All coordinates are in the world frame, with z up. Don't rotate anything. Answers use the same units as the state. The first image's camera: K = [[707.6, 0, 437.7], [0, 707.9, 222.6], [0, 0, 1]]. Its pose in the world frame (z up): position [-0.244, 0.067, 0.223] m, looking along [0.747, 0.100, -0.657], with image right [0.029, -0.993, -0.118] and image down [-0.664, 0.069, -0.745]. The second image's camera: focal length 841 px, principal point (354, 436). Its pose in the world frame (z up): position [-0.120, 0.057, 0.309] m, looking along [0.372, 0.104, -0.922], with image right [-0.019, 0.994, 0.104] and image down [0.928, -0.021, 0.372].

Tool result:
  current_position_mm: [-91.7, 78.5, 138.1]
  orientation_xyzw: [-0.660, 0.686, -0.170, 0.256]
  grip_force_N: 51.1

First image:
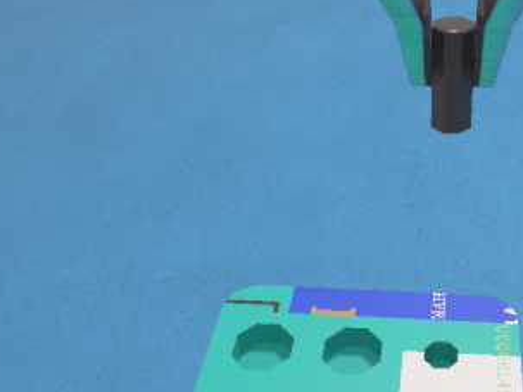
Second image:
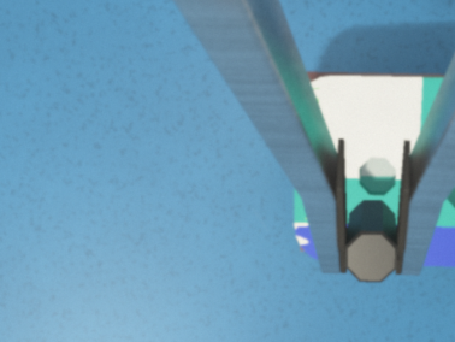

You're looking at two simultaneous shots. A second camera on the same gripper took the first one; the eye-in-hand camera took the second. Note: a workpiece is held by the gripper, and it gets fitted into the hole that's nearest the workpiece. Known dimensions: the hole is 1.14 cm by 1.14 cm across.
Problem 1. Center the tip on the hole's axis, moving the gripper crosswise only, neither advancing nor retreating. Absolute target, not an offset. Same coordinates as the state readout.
[-94.0, 77.4, 137.9]

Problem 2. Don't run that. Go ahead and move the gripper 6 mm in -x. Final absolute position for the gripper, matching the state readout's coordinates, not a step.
[-97.7, 78.5, 138.1]
